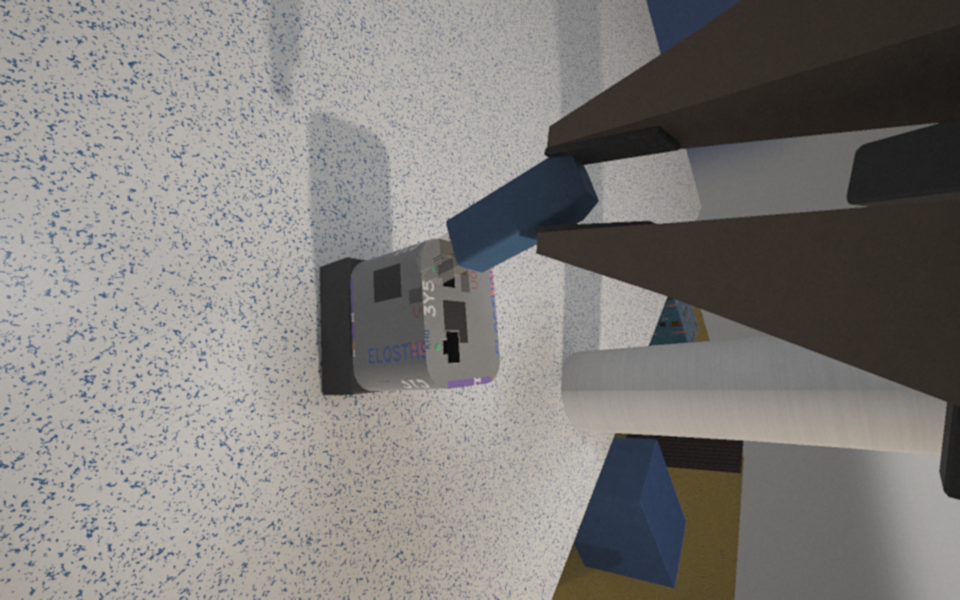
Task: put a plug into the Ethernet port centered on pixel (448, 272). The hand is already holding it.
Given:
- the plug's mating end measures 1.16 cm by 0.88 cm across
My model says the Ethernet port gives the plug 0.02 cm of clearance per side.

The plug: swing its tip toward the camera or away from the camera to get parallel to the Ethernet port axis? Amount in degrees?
away, 10°
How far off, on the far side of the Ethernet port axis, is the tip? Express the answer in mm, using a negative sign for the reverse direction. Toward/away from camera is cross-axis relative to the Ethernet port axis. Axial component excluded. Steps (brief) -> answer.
Tip at (428, 268), Ethernet port at (448, 272)
Gap along the axis ≈ 12.9 mm
Pushed straight in, it lands at (402, 275)
Its miss has a component of 45.2 px toward the camera
Scale that way ≈ 1.9 px/mm
Offset = 45.2 / 1.9 = 23.8 mm
Final answer: -23.8
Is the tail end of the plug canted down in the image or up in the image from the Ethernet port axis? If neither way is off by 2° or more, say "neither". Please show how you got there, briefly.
Tip at (428, 268)
50 mm back along its center line: (563, 191)
If it were straight, that would be at (565, 230)
The difference has a component of 40.0 px up in the image
At about 3.81 px/mm, that's 40.0 / 3.81 = 10.5 mm
Its tail end leans asin(10.5 / 50) = 12° that way, so its tip points down in the image
Final answer: up
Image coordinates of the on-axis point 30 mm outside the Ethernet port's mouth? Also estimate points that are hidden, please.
(511, 256)
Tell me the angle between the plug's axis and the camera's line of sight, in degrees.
58°
